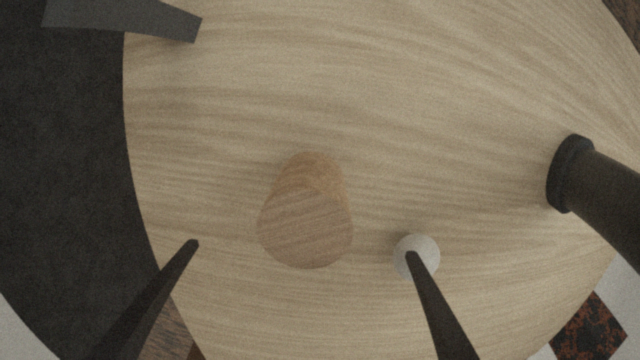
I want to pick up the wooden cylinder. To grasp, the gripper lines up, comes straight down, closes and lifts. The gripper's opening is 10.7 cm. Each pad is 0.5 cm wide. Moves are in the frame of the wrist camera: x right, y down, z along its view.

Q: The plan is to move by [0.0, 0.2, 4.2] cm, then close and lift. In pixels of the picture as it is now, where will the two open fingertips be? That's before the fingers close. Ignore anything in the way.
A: [227, 230] and [384, 238]

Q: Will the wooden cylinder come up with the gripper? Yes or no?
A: No

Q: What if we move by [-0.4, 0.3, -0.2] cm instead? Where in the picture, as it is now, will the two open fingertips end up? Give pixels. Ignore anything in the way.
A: [191, 247] and [400, 260]

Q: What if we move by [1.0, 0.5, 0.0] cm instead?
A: [215, 253] and [422, 261]

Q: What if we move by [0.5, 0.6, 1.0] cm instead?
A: [215, 248] and [407, 257]

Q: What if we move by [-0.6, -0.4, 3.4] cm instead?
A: [215, 223] and [379, 232]

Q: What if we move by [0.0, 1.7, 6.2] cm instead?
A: [237, 244] and [376, 251]

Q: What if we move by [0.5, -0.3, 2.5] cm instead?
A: [223, 228] and [398, 236]

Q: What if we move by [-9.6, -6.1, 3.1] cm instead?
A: [119, 145] and [234, 142]

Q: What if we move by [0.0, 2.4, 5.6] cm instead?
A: [235, 255] and [377, 262]
